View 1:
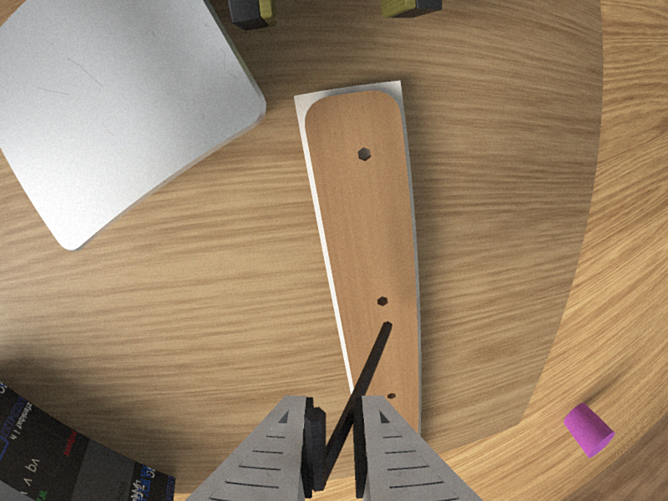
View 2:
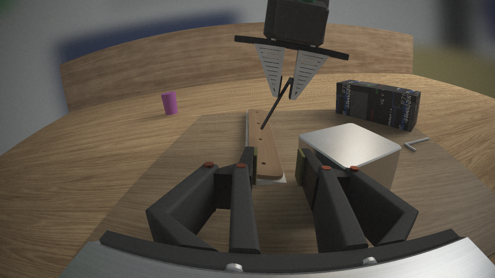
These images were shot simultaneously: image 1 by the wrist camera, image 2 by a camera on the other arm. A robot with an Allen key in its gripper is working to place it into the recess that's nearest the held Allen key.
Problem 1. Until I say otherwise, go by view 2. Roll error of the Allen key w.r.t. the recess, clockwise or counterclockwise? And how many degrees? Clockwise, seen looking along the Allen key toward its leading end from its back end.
Can't tell exactly from this view: probably between 28 degrees clockwise and 1 degree counterclockwise. I'd look again from closer, or from another side.
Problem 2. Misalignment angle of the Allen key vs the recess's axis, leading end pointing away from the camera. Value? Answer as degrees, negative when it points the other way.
5
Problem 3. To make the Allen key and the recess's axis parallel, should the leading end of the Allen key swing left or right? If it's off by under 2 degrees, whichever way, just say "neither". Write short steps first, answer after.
Leading end at (261, 129)
50 mm back along its center line: (285, 87)
If it were straight, that would be at (268, 81)
The difference has a component of 17.5 px right
At about 1.03 px/mm, that's 17.5 / 1.03 = 17.0 mm
Its back end leans asin(17.0 / 50) = 20° that way, so its leading end points left
So: right
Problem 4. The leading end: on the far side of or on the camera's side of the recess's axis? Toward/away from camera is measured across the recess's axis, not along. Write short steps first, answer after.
View 2: leading end at (261, 129), recess at (260, 139)
View 1: leading end at (387, 325), recess at (382, 301)
Let g be the gap along the axis, d the offset away from view 2's camera, and s the offset to the right in view 2
s ≈ -0.5 mm
In view 2 it looks 10.7 mm out along the axis: 0.92 g + 0.39 d = 10.7
In view 1 it looks 8.0 mm out along the axis: 0.57 g + 0.81 d - 0.16 s = 8.0
Solving: g = 10.7 mm, d = 2.3 mm
So: far side
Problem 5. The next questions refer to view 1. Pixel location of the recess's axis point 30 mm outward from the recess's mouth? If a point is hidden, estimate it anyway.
(395, 360)
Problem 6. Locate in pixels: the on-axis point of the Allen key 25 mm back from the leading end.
(367, 373)
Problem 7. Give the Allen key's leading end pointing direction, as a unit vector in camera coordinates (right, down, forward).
[0.34, -0.34, 0.87]
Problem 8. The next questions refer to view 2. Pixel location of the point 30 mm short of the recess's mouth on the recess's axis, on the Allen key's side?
(264, 111)
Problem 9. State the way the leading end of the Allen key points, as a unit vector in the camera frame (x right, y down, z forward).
[-0.45, 0.78, 0.44]
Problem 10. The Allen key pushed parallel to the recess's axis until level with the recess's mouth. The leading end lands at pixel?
(259, 138)
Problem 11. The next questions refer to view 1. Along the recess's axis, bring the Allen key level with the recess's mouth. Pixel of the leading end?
(383, 306)
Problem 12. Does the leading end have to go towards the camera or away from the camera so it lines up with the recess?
towards
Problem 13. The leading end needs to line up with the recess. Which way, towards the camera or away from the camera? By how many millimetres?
2.4 mm towards
